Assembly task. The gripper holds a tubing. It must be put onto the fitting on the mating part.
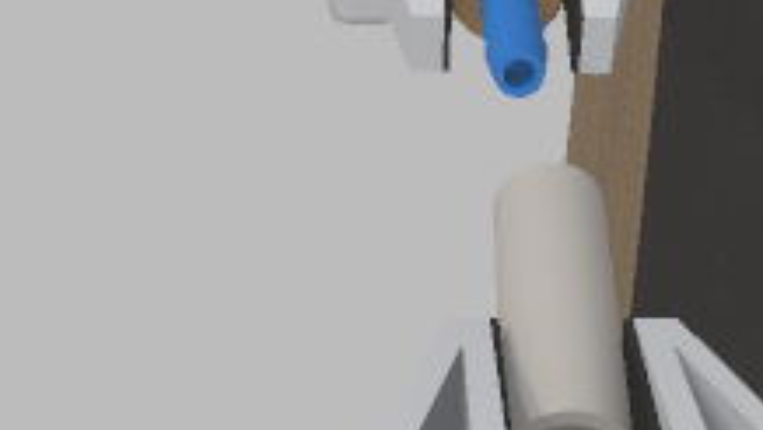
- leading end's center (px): [548, 205]
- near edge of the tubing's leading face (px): [541, 160]
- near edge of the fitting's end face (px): [515, 51]
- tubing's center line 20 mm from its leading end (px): [559, 338]
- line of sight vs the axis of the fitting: 25°
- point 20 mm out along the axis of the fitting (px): [531, 156]
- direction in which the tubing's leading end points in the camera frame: [0.03, -0.54, 0.84]
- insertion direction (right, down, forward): [0.01, -0.43, 0.90]
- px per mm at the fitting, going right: 8.9
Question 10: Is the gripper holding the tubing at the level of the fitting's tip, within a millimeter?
no
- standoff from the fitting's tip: 25.0 mm
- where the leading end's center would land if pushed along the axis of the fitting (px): [531, 97]
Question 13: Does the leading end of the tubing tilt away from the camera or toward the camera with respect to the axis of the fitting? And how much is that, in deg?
toward, 7°
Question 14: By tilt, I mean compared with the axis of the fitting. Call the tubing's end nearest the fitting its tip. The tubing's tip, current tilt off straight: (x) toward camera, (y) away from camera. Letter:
x
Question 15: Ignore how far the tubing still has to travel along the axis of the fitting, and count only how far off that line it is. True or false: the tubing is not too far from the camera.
False
